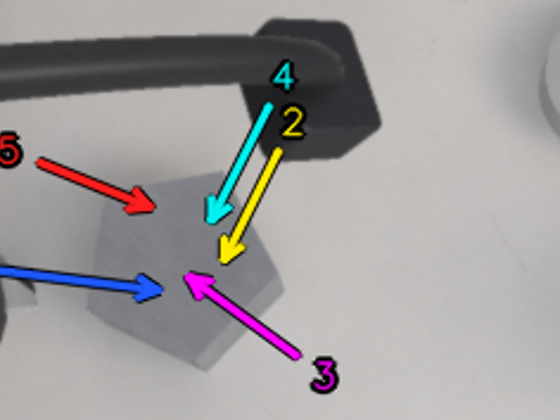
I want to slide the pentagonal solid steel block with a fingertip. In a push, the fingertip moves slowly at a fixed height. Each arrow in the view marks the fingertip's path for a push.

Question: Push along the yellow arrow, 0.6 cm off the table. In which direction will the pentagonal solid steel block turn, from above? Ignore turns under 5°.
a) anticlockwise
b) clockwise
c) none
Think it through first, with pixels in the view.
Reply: The push goes from (278, 151) to (224, 259).
In the view, it goes mostly down.
The center of mass is at (184, 270). Projected to the push's height, it's at (189, 277).
The push's line passes right of the center of mass.
Pushing down, right of the center of mass, turns it clockwise.
Answer: b
